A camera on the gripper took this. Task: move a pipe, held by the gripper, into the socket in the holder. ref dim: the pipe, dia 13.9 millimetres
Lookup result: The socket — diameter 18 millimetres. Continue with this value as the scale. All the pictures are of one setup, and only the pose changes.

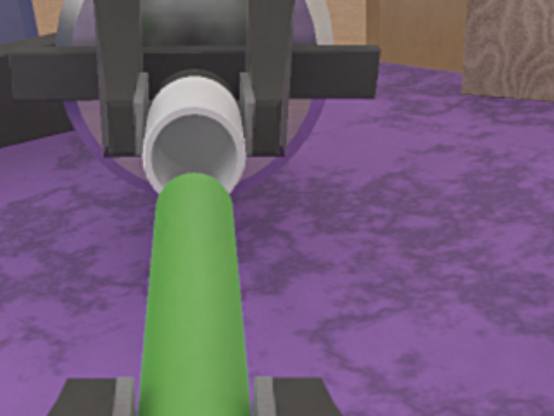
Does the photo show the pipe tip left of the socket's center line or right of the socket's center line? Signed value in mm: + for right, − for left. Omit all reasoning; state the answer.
0.0

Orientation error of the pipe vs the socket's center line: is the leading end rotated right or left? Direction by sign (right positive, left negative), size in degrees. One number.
0.0

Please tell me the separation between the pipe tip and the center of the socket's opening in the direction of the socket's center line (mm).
28.7 mm

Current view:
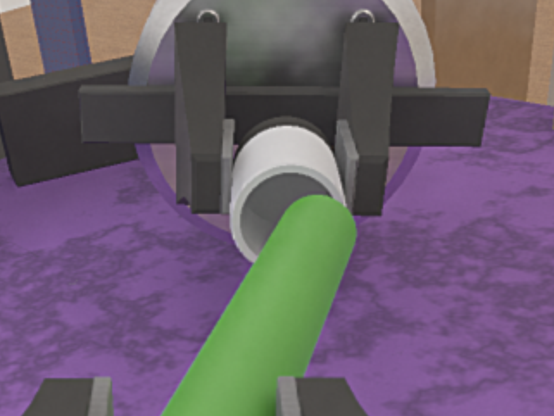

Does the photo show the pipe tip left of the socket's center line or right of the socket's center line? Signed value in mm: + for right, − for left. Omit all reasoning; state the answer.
+4.9

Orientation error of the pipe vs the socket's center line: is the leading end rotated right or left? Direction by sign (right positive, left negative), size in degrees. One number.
+12.6

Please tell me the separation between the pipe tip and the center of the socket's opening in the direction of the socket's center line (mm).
4.0 mm

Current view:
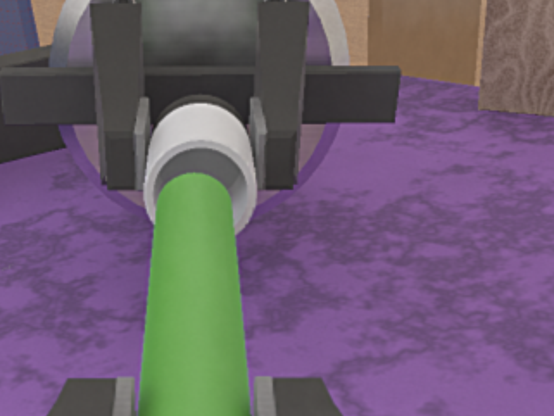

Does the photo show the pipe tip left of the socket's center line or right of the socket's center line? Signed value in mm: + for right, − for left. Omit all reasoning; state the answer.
-1.2

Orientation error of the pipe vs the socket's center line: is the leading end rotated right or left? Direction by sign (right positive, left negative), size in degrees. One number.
0.0

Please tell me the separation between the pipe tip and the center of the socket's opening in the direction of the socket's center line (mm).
7.8 mm

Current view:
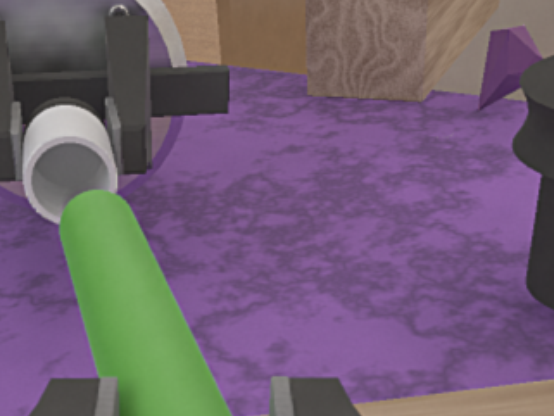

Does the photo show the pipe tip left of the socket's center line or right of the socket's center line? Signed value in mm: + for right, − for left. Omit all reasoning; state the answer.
+4.1

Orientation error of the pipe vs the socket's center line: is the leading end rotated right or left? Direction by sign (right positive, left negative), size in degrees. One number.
-4.2

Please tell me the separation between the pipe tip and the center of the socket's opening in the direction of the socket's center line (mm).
46.6 mm

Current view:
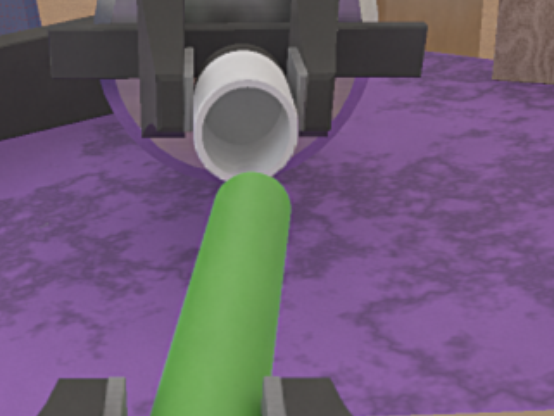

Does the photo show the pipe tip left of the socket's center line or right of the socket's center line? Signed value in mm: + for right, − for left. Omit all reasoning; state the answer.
-1.0

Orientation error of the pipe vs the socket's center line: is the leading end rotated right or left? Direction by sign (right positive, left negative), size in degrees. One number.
+7.4

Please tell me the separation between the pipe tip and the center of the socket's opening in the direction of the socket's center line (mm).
27.8 mm

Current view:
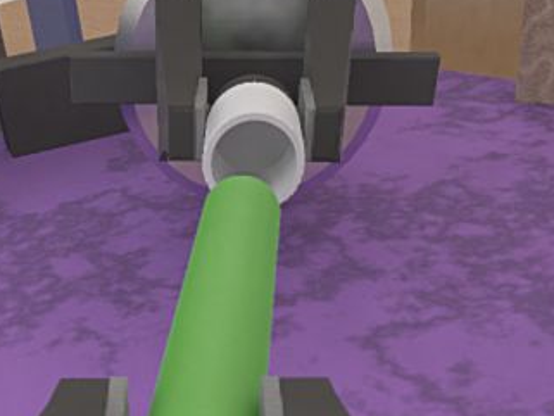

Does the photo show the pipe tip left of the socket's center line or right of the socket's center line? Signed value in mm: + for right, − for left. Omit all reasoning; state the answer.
-2.5

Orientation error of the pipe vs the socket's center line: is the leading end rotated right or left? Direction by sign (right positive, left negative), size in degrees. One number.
+3.7

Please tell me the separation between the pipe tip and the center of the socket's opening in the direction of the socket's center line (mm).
29.6 mm

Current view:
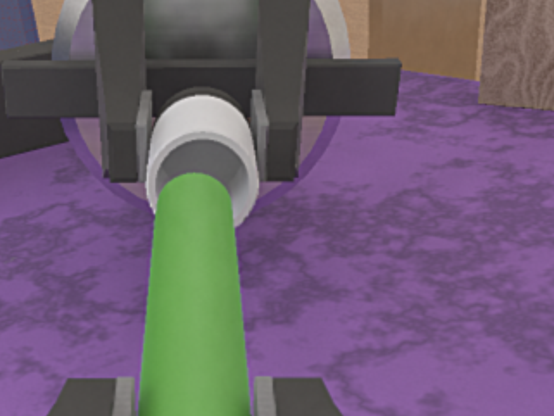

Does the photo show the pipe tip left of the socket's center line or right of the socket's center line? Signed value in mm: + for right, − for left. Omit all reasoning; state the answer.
-1.6

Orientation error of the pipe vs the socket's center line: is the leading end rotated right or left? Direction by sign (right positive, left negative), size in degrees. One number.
0.0

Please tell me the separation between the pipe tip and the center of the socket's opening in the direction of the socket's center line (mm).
9.9 mm

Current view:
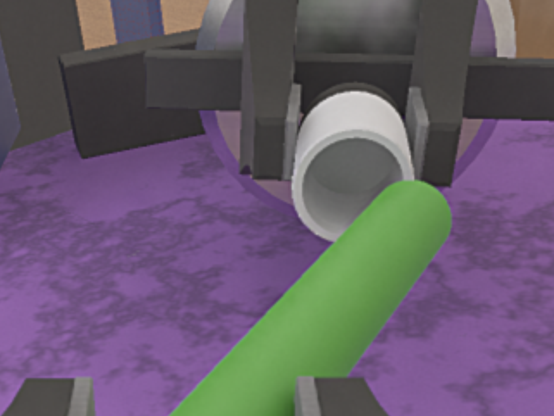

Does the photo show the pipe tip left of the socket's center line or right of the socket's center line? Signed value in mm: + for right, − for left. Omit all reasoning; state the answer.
+9.3

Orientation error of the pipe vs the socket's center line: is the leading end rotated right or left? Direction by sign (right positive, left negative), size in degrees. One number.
+20.5

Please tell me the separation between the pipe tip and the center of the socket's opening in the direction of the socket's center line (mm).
6.3 mm
